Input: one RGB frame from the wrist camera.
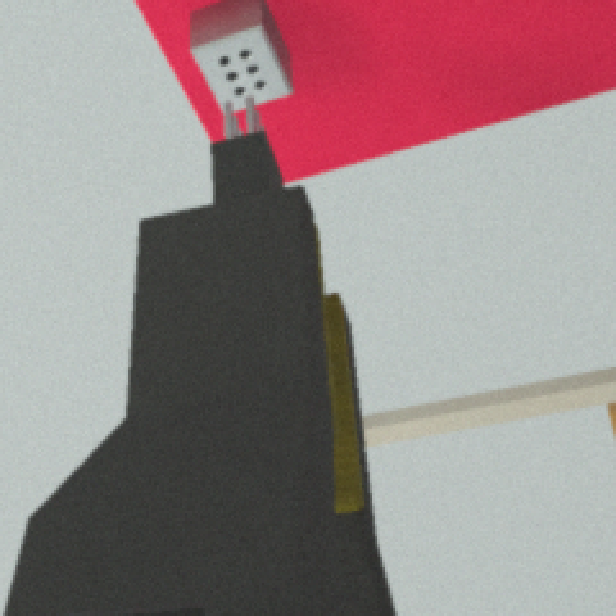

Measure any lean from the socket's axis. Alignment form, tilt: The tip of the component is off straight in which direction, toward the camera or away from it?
The tip is off straight by 4.9° toward the camera.
